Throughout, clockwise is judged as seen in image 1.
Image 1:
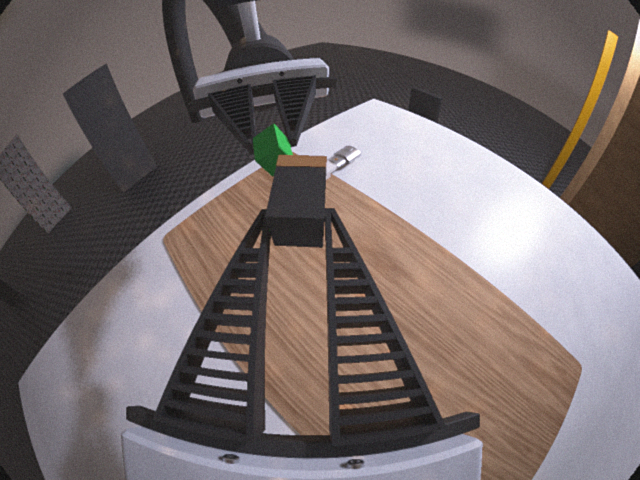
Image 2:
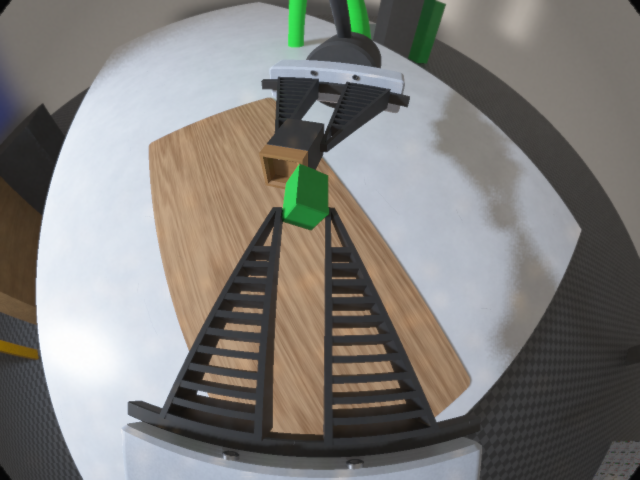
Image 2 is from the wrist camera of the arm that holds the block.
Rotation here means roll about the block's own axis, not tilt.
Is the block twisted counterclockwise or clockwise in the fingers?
counterclockwise
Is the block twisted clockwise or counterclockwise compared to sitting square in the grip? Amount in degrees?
counterclockwise, 30°
